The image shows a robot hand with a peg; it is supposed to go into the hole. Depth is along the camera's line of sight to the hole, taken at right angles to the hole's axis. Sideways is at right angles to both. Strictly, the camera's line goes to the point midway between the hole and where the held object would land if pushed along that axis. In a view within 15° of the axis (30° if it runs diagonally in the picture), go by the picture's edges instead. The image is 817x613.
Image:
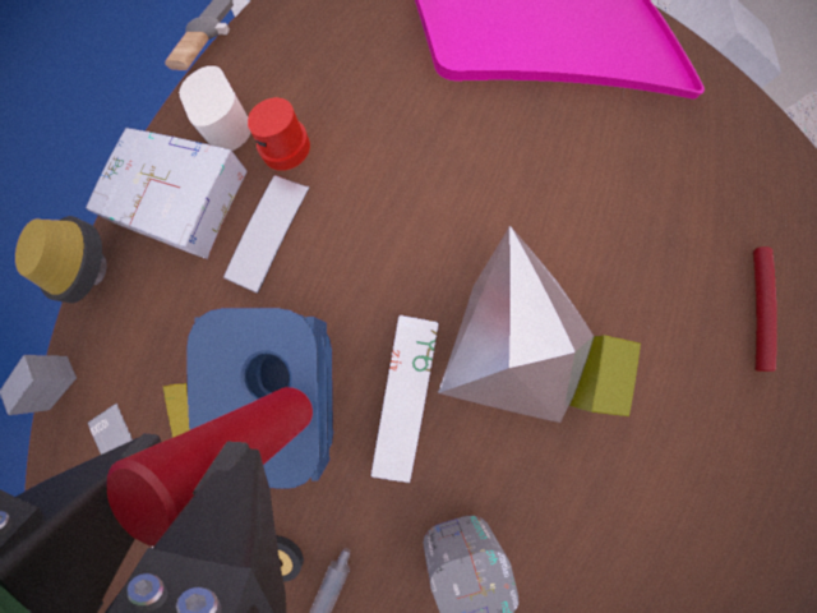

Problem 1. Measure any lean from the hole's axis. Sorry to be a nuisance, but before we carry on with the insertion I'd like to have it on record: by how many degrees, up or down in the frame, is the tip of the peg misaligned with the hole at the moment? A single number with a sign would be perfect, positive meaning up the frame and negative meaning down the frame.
+2°

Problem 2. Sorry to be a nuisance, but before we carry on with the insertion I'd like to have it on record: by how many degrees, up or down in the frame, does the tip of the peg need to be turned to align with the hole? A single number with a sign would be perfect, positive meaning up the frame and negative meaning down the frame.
-2°

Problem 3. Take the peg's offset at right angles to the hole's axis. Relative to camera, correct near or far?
Far

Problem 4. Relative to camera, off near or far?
Near

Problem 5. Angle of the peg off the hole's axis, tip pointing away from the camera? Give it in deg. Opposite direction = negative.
-5

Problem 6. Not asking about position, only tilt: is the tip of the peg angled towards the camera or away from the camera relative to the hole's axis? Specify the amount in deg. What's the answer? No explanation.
5° towards

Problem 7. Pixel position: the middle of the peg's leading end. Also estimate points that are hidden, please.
(291, 409)

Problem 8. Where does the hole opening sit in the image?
(265, 378)

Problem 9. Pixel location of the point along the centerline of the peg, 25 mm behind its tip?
(269, 423)

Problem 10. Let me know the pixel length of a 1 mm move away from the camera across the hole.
2.1

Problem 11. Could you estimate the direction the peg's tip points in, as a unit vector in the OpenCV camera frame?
[0.03, 0.05, 1.00]

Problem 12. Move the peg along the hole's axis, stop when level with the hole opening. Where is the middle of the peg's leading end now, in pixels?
(293, 408)
